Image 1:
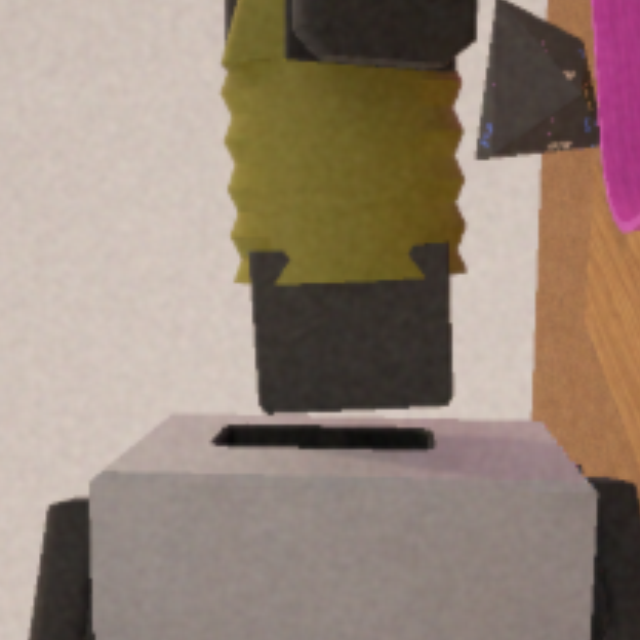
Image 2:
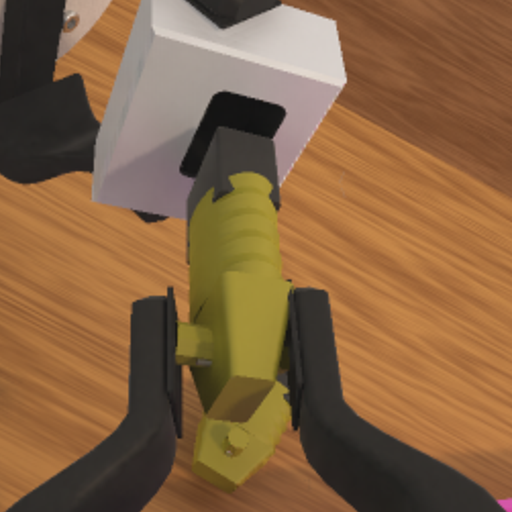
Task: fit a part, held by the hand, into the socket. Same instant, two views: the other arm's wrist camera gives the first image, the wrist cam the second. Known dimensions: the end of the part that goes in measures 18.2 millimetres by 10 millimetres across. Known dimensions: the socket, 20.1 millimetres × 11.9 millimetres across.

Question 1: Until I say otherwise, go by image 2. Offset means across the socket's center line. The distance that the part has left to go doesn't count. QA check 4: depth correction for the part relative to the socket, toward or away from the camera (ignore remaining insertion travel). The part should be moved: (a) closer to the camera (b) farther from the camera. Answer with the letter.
a

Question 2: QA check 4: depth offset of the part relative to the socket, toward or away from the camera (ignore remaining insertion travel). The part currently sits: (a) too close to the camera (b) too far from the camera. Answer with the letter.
b

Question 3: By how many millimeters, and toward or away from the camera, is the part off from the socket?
2.9 mm away from the camera.

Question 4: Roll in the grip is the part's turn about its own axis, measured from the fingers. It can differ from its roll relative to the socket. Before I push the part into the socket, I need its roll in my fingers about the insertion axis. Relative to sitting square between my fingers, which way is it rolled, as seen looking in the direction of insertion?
Clockwise

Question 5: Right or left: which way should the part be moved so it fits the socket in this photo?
right

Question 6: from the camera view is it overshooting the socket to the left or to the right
to the left

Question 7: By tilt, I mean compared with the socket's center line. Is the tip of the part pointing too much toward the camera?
No

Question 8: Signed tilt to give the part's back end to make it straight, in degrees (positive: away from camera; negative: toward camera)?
+4.1°

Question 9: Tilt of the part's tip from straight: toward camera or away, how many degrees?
Away, 4.1°
